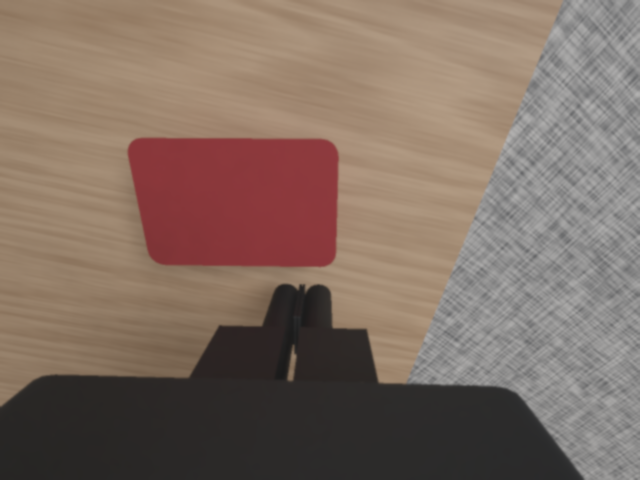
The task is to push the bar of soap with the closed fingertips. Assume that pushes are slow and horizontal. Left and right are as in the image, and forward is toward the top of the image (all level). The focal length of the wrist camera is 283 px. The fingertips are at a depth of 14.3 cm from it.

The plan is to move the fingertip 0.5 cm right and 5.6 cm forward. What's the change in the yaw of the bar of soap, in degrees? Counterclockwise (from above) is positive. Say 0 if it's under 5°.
40

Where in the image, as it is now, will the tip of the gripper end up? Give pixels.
[311, 188]

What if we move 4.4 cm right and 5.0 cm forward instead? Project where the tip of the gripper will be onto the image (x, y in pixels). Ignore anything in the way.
[399, 202]
